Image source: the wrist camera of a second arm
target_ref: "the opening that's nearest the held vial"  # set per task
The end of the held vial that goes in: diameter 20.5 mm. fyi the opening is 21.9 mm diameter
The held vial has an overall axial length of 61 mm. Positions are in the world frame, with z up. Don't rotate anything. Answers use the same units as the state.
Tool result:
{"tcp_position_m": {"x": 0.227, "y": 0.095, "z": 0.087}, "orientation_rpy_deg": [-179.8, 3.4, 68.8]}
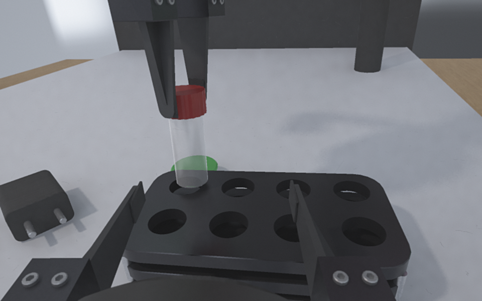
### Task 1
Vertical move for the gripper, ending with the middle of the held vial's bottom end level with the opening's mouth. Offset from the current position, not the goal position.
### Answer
{"x": 0.000, "y": 0.000, "z": -0.003}
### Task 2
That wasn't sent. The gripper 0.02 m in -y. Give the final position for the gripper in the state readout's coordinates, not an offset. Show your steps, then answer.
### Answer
Now at {"x": 0.227, "y": 0.095, "z": 0.087}
Move by {"x": 0.000, "y": -0.020, "z": 0.000}
x: 0.227 + 0.000 = 0.227
y: 0.095 - 0.020 = 0.075
z: 0.087 + 0.000 = 0.087
So: {"x": 0.227, "y": 0.075, "z": 0.087}
